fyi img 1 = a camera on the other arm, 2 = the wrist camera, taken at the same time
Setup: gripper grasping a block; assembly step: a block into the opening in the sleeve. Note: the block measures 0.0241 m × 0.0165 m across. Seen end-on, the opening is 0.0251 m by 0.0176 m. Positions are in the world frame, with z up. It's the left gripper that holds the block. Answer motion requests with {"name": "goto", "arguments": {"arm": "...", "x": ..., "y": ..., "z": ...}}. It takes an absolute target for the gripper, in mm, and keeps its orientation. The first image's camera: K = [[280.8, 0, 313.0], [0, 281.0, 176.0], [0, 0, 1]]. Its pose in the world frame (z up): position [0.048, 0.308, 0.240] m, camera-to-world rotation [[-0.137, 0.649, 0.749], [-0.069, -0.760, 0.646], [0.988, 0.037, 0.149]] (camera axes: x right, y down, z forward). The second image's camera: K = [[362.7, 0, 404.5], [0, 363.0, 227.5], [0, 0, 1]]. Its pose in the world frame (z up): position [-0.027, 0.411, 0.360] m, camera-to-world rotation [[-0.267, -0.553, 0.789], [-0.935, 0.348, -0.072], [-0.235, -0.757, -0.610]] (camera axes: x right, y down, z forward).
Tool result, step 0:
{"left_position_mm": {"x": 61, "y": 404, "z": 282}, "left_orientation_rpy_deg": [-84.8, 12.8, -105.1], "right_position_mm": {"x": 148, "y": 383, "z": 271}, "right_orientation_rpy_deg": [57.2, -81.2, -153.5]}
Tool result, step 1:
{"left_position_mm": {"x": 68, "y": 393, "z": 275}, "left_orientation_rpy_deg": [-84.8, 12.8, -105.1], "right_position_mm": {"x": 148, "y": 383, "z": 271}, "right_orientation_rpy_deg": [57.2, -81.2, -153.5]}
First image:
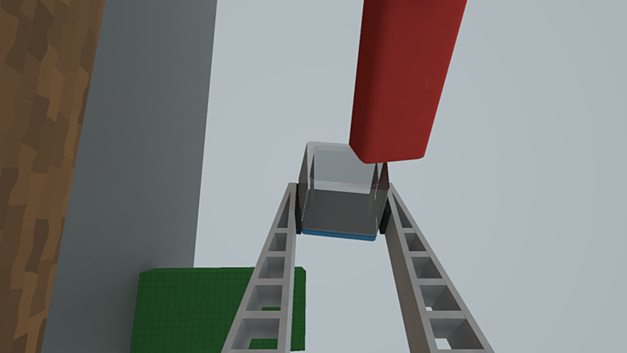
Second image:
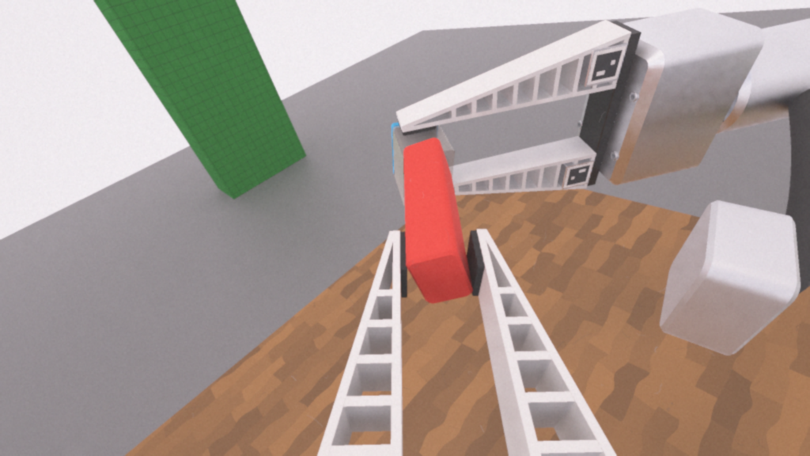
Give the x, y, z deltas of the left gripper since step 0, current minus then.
{"x": 7, "y": -11, "z": -7}

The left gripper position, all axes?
{"x": 68, "y": 393, "z": 275}
